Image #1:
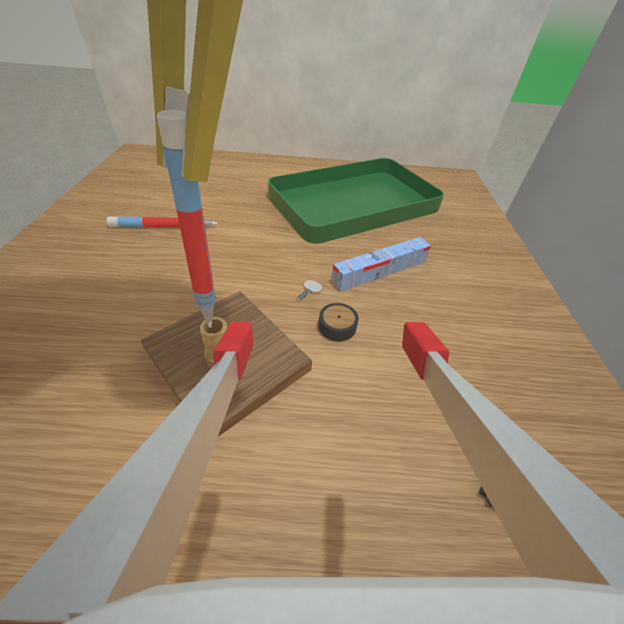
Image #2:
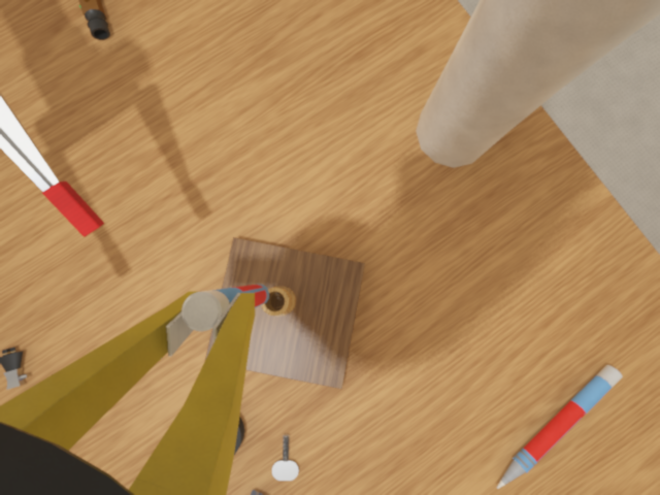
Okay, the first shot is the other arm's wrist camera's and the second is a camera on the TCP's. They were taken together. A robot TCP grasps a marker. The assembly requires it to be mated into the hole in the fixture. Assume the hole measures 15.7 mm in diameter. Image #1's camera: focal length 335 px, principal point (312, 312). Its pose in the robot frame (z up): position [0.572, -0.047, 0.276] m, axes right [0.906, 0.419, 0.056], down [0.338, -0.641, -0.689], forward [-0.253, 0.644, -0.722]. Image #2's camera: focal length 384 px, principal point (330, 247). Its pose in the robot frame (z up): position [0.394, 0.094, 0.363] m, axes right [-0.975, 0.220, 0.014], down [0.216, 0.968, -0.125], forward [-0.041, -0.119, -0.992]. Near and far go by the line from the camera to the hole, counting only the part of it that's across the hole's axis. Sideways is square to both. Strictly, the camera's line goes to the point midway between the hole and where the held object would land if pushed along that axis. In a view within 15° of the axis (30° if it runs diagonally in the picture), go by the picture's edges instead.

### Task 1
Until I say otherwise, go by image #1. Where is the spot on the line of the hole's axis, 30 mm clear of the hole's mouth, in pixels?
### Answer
(207, 300)

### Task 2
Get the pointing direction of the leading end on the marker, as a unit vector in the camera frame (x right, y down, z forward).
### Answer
[-0.09, 0.72, 0.69]

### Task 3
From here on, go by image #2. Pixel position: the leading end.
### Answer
(265, 292)

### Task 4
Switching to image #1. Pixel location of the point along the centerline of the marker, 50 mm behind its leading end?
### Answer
(201, 276)

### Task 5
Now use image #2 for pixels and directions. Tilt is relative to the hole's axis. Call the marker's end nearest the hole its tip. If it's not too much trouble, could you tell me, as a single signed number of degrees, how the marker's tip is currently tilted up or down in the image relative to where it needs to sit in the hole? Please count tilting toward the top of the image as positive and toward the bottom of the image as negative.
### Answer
+3°

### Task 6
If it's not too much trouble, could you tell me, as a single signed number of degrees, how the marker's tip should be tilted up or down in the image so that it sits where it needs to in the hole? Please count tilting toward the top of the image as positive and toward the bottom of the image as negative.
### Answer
-3°

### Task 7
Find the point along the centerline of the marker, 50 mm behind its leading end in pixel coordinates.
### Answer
(252, 296)

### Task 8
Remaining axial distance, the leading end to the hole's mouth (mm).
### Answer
9.4 mm

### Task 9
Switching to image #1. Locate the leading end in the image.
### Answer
(210, 326)

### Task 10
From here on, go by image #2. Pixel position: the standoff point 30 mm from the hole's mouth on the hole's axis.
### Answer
(269, 302)

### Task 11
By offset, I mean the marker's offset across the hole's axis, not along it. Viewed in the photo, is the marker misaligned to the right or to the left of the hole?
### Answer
Left

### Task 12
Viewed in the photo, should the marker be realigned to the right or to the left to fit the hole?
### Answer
Right

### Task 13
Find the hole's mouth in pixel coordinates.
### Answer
(274, 301)

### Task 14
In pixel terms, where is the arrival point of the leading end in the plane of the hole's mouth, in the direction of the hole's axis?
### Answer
(266, 292)

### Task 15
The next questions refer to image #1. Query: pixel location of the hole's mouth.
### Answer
(213, 326)

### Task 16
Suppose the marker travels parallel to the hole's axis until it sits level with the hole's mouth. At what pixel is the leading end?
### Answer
(212, 334)

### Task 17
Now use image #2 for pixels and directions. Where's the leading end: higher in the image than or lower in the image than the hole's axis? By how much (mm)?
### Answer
Higher, 6.6 mm

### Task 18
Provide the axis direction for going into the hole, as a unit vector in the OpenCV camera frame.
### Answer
[-0.01, 0.13, 0.99]

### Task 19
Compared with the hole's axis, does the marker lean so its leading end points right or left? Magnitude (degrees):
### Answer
0°

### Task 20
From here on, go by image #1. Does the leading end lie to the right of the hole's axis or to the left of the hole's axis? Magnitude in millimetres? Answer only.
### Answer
Left, 2.4 mm

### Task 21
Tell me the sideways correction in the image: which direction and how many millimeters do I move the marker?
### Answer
Right, 2.4 mm
